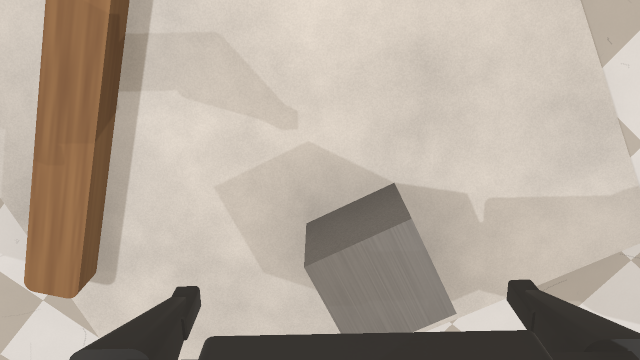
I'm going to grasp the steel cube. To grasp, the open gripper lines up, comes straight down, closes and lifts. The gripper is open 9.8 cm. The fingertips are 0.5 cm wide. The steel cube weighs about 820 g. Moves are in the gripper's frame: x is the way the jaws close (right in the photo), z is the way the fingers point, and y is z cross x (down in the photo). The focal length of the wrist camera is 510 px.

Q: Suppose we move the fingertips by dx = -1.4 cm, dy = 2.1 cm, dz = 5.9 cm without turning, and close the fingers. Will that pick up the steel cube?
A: No.

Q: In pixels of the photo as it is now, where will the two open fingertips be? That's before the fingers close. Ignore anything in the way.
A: [202, 271] and [424, 267]

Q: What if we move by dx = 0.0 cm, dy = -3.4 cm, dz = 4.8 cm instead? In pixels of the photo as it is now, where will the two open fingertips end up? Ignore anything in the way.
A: [219, 155] and [470, 150]

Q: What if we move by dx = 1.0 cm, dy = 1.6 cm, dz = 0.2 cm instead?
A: [235, 334] and [528, 328]
